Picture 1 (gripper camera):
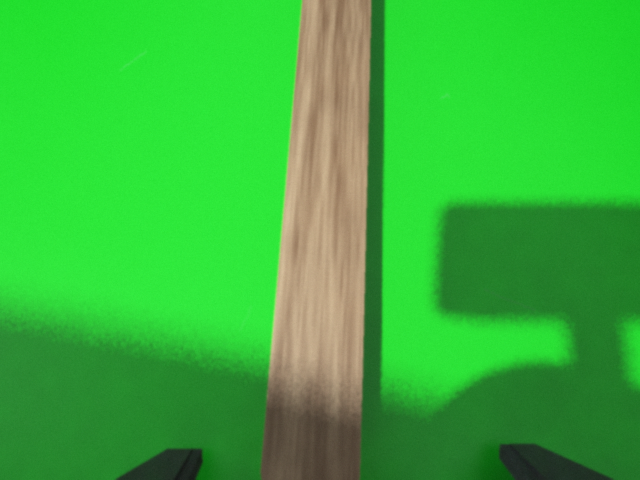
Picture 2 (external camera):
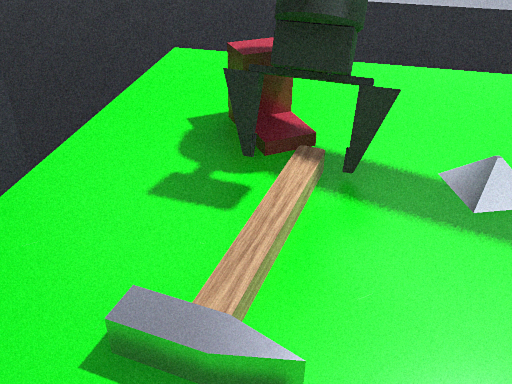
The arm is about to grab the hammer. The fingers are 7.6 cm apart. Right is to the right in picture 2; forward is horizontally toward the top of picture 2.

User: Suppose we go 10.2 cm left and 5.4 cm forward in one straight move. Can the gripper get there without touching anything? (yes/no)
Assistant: no
